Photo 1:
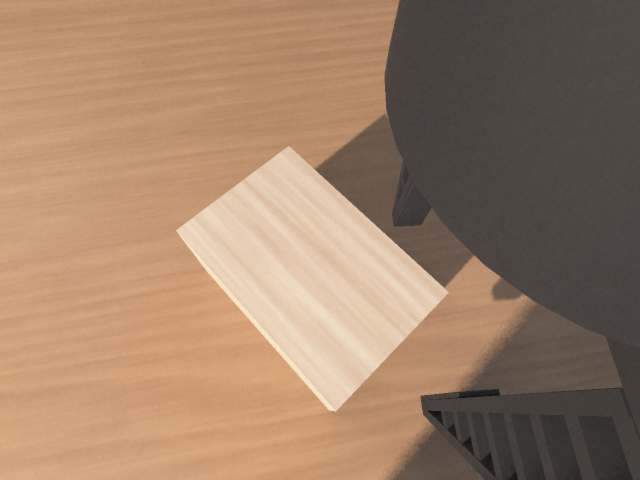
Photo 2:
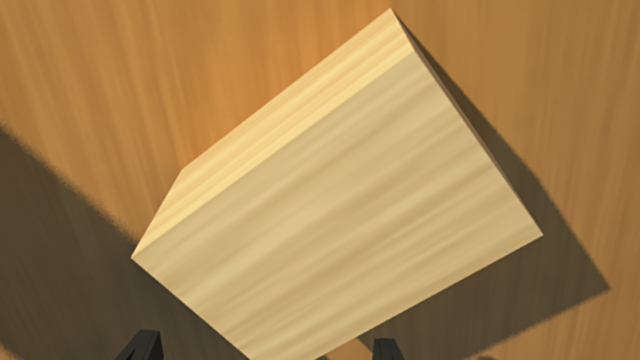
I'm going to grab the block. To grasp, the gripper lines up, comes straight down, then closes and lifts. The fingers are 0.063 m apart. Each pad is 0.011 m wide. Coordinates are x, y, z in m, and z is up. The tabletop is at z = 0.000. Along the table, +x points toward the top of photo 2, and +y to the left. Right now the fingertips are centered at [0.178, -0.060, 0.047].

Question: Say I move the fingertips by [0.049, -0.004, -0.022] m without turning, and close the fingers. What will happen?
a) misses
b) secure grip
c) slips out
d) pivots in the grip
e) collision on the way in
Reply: e

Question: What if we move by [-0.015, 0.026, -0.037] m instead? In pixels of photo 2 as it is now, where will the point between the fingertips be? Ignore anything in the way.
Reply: [212, 300]

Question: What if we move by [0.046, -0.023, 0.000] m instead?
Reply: [348, 219]

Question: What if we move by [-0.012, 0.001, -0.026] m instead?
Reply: [275, 315]

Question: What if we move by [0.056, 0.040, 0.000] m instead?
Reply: [97, 182]

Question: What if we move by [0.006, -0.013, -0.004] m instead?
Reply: [311, 325]
